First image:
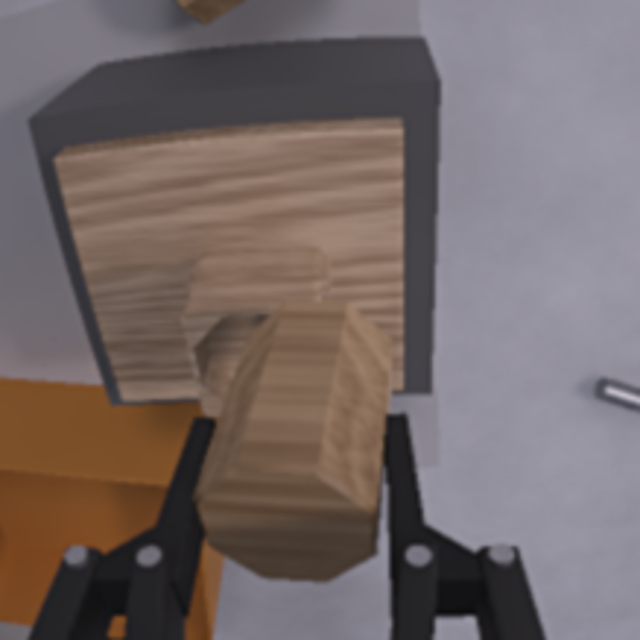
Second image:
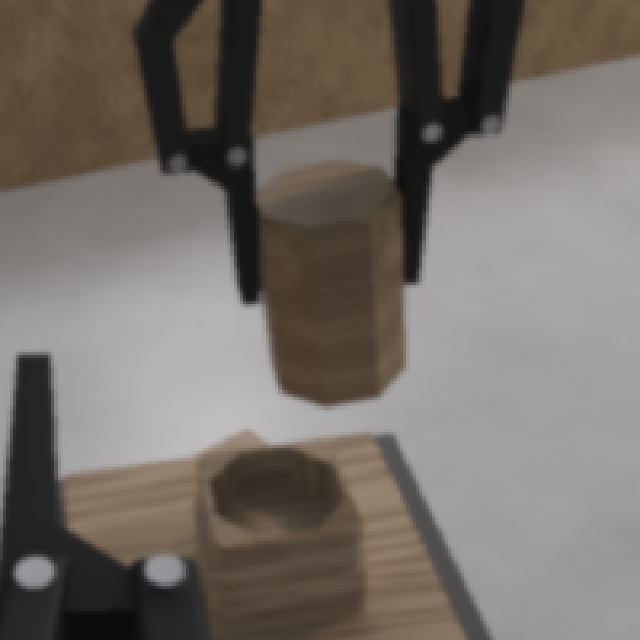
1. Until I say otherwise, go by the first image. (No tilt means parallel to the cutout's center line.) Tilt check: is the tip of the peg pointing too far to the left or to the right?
right

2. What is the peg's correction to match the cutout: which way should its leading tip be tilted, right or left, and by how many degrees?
Left, 4.6 degrees

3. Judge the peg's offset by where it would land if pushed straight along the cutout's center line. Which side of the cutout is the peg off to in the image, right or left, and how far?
Right, 18.2 mm

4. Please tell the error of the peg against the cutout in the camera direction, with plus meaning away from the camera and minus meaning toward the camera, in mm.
-25.5 mm

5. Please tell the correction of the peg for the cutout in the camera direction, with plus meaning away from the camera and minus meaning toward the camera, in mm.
+25.5 mm
